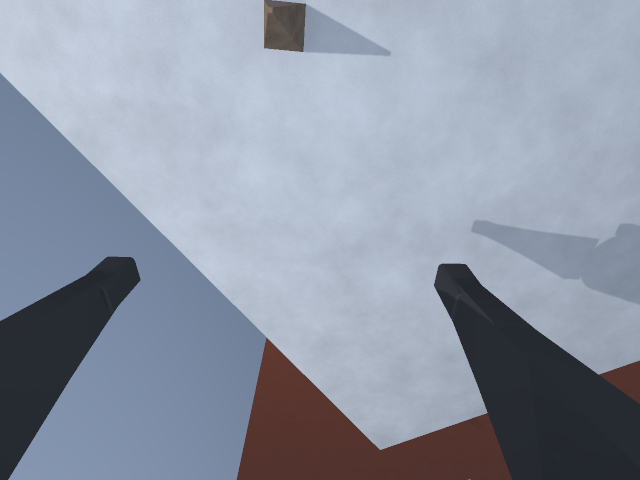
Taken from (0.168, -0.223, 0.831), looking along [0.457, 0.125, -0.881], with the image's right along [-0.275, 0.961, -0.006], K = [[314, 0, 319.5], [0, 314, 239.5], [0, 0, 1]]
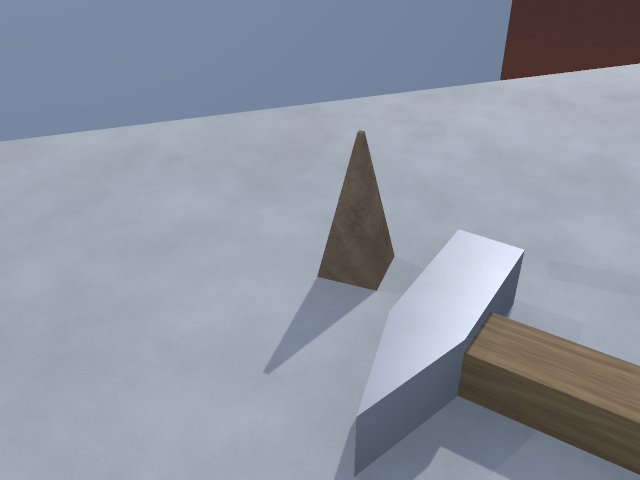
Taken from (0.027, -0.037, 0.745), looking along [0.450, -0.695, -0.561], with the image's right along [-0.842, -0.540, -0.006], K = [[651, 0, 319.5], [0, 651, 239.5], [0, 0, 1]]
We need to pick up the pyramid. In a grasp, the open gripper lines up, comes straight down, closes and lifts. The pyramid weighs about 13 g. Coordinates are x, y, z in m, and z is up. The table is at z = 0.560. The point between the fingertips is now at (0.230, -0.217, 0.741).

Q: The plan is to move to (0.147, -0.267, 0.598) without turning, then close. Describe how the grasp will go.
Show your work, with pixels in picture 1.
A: Open fingertips: (177, 8) and (346, 12)
Their height above the table: 0.038 m
Way in: clear.
The fingers overlap it by 0.032 m from their tips.
Width at the pads: 0.014 m
Once gripped, the pads press on it about 10° from head-on.
Weight: about 13 g
Center of mass: (281, 23), 0.004 m horizontally from the middle of where it's gripped
The pads can hold that.
Answer: It's held firmly, and lifts cleanly.
